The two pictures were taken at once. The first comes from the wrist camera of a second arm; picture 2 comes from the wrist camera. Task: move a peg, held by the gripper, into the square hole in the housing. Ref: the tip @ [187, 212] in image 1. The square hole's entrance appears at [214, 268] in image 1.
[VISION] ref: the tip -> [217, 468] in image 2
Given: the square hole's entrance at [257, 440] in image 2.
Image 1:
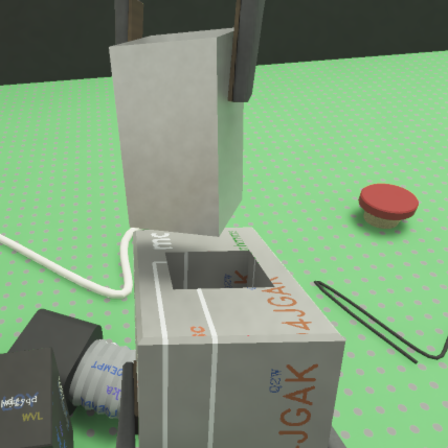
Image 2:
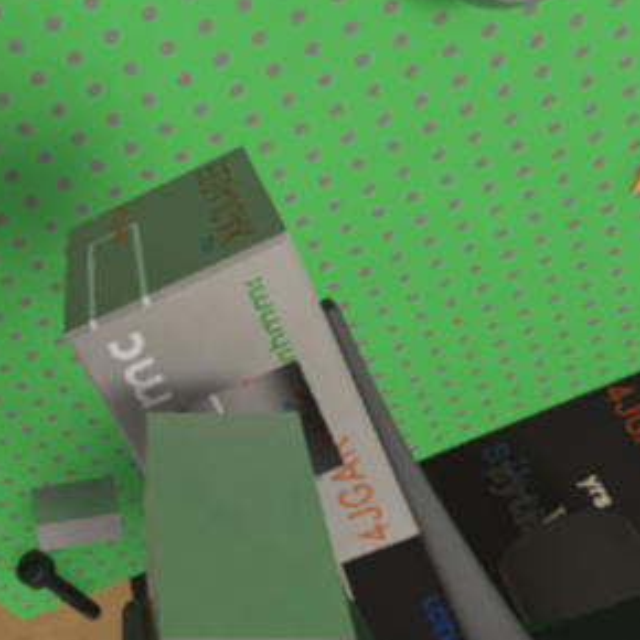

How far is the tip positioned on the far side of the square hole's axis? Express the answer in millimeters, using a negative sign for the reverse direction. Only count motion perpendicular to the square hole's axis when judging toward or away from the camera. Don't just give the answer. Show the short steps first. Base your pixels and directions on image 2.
Image 2: tip at [217, 468], square hole at [257, 440]
Image 1: tip at [187, 212], square hole at [214, 268]
Let g be the gap along the axis, d the offset away from image 2's camera, and s the offset to the right in image 2
s ≈ -7.0 mm
In image 2 it looks 2.4 mm out along the axis: 0.56 g + 0.83 d + 0.03 s = 2.4
In image 1 it looks 13.0 mm out along the axis: 0.92 g - 0.4 d = 13.0
Solving: g = 12.0 mm, d = -4.9 mm
=> -4.9
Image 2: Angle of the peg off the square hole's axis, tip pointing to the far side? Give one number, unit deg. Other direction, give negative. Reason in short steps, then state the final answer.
Tip at [217, 468]
30 mm back along its center line: [240, 632]
If it were straight, that would be at [247, 608]
The difference has a component of 23.7 px to the far side
At about 6.13 px/mm, that's 23.7 / 6.13 = 3.9 mm
Its rear end leans asin(3.9 / 30) = 7° that way, so its tip points to the near side
=> -7
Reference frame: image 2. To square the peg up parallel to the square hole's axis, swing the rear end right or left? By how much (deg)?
right, 3°
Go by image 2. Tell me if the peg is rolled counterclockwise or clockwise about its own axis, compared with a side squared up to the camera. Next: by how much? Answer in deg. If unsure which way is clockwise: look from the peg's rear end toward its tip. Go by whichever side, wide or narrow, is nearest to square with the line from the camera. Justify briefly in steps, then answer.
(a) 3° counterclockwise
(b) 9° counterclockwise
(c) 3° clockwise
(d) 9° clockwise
Across its tip, its midline runs from [145, 468] to [289, 467]
Square to the camera, that would run from [146, 477] to [290, 459]
So it's rolled about 9° clockwise
=> d
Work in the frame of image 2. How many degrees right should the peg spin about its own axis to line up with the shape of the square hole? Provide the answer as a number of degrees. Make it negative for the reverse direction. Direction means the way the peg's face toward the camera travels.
-26
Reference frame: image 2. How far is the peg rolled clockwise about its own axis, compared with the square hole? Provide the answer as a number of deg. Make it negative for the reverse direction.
+26
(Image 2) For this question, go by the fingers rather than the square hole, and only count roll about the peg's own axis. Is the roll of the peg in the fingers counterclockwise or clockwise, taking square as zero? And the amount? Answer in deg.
0°
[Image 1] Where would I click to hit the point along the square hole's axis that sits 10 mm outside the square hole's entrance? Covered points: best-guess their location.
[216, 228]
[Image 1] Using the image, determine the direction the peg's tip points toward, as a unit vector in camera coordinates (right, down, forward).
[0.11, 0.88, 0.46]
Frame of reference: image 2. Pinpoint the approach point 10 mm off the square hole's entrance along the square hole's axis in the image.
[268, 476]
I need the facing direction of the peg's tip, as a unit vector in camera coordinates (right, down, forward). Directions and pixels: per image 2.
[0.02, -0.60, 0.80]
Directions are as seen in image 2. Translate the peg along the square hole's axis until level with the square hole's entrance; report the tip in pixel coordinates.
[208, 425]
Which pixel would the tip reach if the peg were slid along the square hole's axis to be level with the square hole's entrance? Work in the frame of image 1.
[186, 258]
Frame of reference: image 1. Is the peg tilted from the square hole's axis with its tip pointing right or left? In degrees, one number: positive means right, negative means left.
+3
